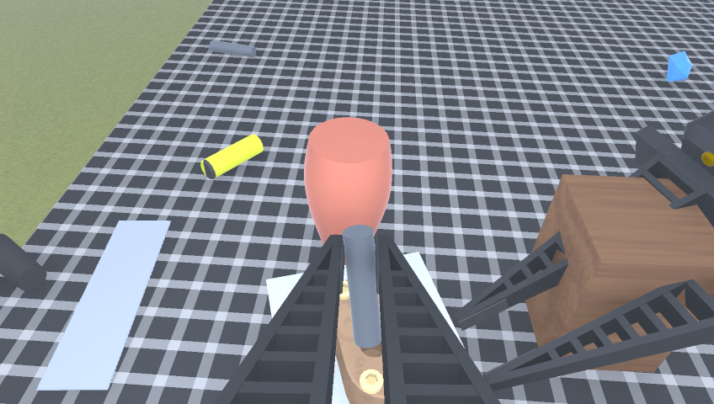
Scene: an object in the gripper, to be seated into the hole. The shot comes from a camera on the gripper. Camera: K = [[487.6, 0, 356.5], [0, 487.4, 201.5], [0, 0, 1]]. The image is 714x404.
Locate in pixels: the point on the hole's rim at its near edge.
(373, 356)
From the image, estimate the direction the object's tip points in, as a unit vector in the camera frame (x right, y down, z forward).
[0.08, 0.92, 0.39]
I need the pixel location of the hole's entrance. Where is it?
(374, 343)
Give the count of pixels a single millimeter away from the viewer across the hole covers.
3.0
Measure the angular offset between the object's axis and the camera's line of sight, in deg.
51.2°
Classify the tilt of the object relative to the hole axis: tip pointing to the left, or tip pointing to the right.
Right
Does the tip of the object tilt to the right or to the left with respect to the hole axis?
Right
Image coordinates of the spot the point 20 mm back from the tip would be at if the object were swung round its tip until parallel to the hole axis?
(371, 295)
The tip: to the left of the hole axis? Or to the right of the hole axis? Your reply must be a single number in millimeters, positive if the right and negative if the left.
-1.9
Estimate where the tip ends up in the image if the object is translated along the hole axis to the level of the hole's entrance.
(367, 347)
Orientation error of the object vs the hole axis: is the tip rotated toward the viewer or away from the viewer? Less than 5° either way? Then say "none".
Toward
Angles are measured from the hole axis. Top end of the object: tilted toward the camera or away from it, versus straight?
Away
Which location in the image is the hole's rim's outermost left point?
(360, 342)
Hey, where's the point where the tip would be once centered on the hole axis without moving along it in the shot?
(374, 335)
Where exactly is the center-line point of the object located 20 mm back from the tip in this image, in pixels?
(362, 278)
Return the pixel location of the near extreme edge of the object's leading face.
(366, 348)
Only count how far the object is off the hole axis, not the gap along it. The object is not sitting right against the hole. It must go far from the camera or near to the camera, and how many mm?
Far from the camera, by 1.4 mm.
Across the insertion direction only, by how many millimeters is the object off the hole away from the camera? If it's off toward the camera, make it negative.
-1.4 mm
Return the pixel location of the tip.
(367, 338)
